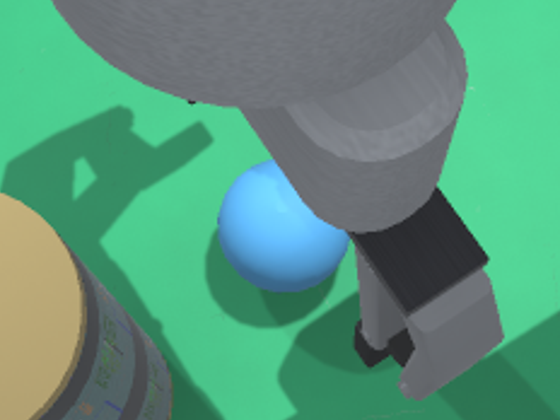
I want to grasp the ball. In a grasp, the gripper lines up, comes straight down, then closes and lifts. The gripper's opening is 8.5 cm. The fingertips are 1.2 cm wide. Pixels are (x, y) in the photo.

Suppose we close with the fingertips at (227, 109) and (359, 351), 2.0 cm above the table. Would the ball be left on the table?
No.
